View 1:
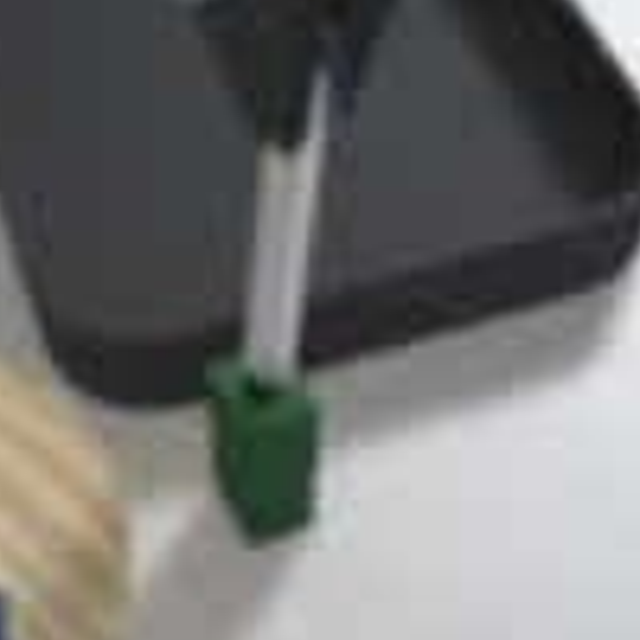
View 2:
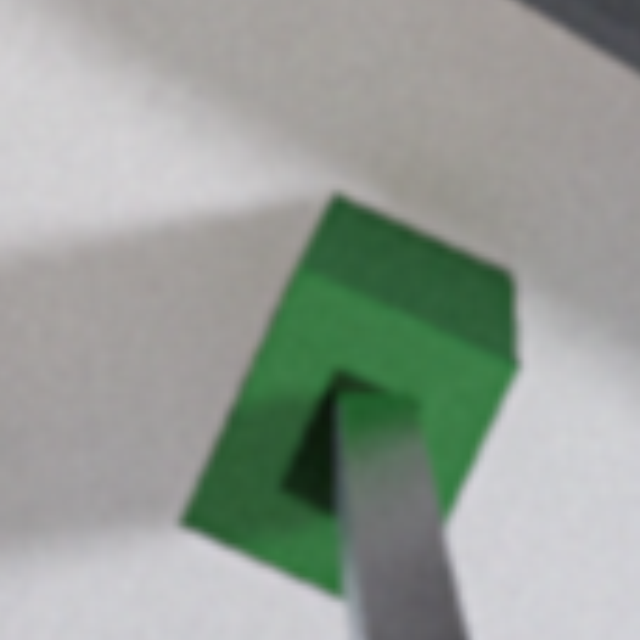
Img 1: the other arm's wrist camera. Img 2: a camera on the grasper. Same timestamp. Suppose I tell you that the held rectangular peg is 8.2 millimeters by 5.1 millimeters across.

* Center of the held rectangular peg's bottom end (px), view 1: (267, 374)
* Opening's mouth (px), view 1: (262, 386)
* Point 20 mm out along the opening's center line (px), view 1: (260, 327)
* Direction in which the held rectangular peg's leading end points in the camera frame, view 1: [-0.07, 0.70, 0.71]
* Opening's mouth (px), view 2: (347, 448)
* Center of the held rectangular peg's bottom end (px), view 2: (374, 452)
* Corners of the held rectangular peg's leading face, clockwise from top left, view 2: (336, 392), (412, 392), (411, 512), (336, 512)
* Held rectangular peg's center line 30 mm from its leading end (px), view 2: (395, 585)
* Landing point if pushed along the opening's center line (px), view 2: (375, 446)
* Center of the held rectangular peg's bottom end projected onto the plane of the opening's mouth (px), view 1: (267, 380)
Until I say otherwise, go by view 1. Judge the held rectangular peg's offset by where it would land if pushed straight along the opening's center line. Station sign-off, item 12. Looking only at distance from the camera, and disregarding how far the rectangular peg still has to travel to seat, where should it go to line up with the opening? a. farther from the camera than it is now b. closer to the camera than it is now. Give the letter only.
b
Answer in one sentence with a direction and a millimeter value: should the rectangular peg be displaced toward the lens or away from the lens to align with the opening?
It should be displaced 2 mm toward the lens.
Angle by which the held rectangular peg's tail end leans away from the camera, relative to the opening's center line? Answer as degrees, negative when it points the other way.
2
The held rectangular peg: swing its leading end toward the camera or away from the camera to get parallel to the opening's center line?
Away
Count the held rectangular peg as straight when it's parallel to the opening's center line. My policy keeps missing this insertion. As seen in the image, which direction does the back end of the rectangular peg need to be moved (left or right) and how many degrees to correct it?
Left, 5 degrees
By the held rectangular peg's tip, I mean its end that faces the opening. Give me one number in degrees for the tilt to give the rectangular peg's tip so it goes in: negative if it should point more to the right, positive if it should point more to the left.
-5°
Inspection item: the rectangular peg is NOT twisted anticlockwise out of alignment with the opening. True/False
False
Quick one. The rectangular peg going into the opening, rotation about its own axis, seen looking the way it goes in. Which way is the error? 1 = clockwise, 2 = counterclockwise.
2
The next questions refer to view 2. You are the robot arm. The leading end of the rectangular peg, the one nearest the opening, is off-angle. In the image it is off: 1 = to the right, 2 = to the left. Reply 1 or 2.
2
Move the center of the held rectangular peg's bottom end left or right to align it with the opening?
Left
